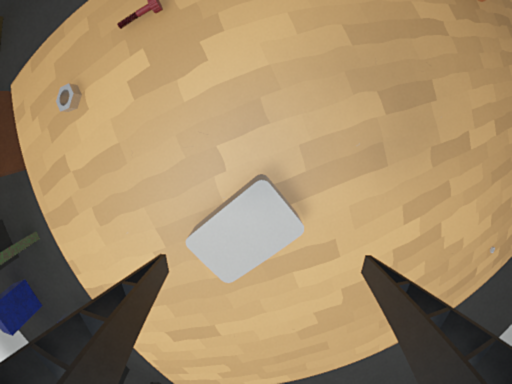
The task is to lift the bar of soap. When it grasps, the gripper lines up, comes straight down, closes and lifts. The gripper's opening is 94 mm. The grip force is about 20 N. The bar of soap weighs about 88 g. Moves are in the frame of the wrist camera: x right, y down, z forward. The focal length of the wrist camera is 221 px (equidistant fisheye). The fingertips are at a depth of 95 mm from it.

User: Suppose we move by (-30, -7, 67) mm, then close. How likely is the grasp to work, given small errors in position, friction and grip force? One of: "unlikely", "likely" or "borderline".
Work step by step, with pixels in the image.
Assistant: Open fingertips: (164, 226) and (285, 230)
Their height above the table: 27 mm
Way in: clear.
Between the pads: nothing. They close 2 mm short of it.
Answer: unlikely

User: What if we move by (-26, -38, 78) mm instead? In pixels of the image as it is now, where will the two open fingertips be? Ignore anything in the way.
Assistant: (174, 186) and (289, 188)

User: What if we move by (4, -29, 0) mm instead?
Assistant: (171, 202) and (372, 204)
